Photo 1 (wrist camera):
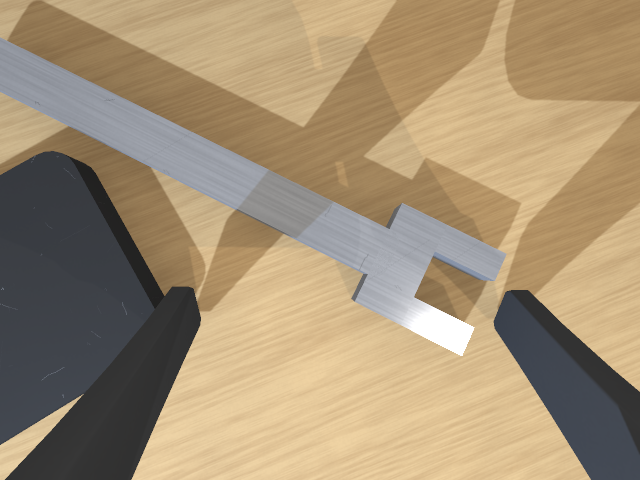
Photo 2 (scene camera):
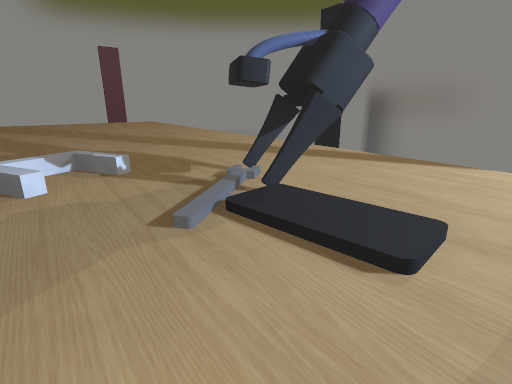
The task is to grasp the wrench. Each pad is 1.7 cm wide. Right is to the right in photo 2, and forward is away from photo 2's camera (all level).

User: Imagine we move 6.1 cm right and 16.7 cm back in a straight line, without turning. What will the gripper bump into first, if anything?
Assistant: The phone
